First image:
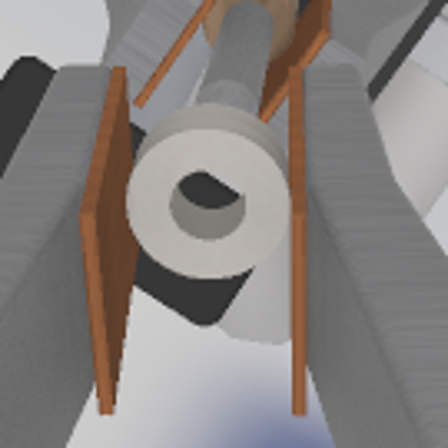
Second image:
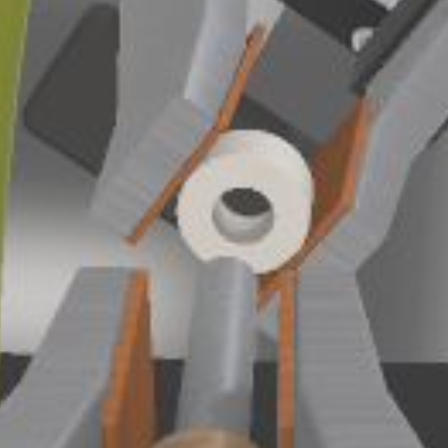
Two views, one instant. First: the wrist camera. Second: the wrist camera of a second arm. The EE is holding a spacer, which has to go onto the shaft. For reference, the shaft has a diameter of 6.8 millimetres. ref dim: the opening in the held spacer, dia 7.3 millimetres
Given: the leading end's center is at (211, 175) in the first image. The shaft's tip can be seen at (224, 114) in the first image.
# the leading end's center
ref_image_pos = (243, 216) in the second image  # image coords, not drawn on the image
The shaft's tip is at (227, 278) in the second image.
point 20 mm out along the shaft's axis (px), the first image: (207, 180)
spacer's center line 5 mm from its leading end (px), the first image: (209, 194)
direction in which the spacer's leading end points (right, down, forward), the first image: [-0.01, -0.20, 0.98]
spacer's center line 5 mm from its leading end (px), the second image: (246, 198)
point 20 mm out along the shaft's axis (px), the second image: (234, 204)
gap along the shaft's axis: 10.0 mm
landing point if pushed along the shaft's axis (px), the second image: (239, 254)
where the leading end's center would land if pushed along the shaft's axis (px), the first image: (220, 143)
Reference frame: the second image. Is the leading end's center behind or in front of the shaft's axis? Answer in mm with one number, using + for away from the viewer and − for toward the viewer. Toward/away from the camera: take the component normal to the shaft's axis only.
-3.1
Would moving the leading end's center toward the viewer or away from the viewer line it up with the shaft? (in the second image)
away
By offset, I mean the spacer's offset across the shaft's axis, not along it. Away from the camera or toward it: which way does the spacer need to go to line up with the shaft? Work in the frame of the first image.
toward
